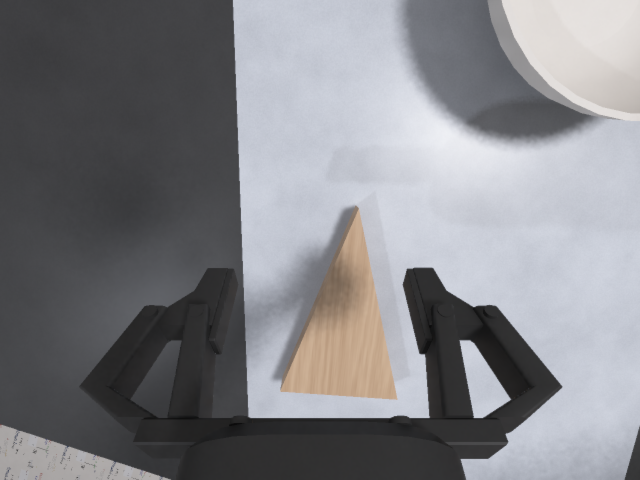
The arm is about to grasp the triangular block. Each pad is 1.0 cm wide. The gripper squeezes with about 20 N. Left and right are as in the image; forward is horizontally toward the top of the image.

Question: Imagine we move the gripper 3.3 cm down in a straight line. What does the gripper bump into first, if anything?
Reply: Nothing
